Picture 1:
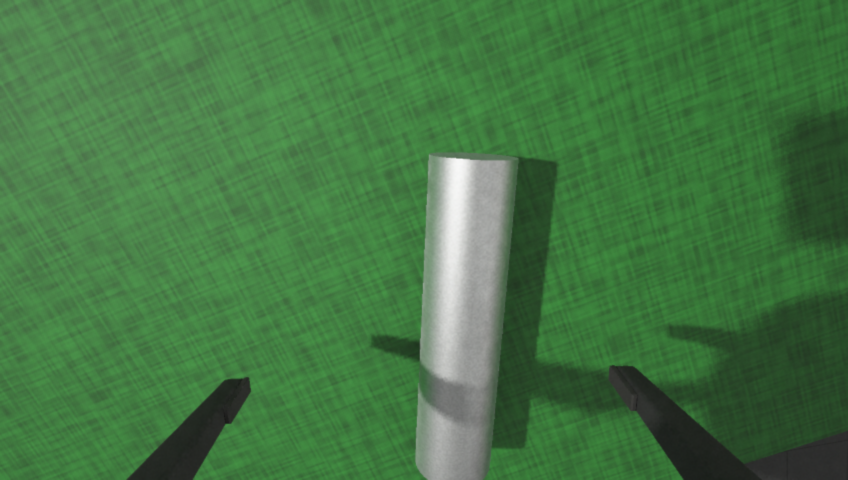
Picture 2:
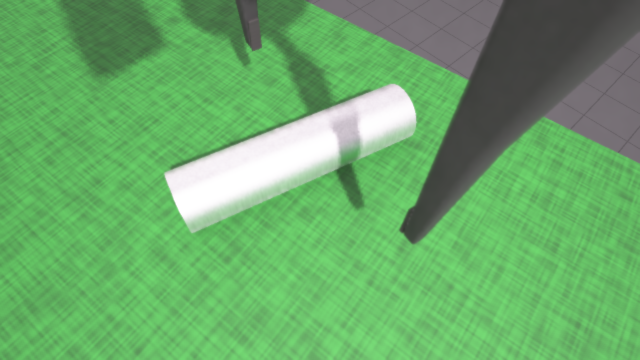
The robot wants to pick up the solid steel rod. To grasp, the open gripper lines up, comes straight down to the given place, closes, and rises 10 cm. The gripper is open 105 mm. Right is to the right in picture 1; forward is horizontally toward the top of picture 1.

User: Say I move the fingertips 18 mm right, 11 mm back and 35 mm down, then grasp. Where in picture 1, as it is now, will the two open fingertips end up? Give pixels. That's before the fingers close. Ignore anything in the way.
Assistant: (335, 359) and (617, 349)

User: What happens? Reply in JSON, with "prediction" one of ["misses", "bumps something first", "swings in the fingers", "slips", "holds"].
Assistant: {"prediction": "holds"}

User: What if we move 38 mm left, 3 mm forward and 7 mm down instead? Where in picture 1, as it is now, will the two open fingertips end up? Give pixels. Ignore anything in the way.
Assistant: (133, 362) and (477, 351)

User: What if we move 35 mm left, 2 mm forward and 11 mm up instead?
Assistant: (103, 401) and (494, 388)

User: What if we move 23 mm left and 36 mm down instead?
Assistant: (222, 329) and (508, 320)
